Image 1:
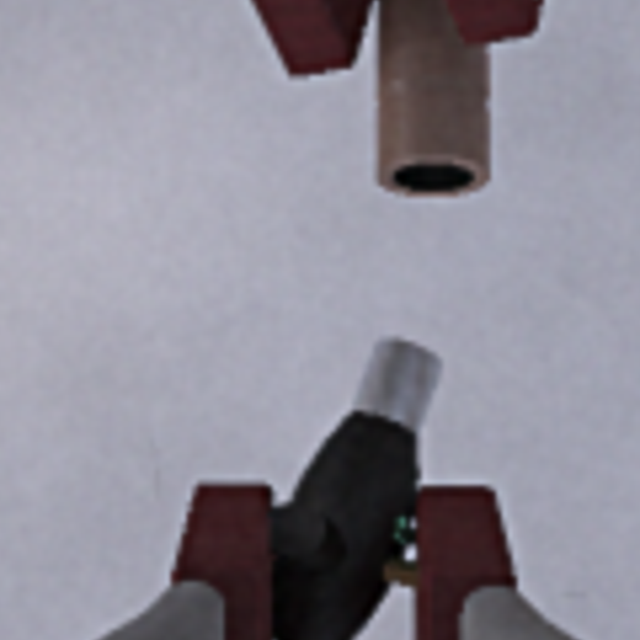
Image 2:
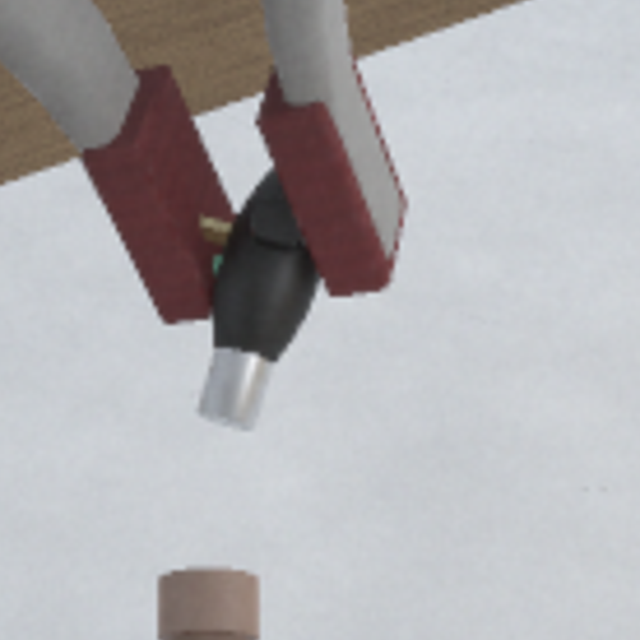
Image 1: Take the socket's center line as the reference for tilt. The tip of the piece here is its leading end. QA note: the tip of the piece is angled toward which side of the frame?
Right

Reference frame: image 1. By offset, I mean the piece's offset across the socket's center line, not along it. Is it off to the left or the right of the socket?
left

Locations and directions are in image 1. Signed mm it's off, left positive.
1.9 mm
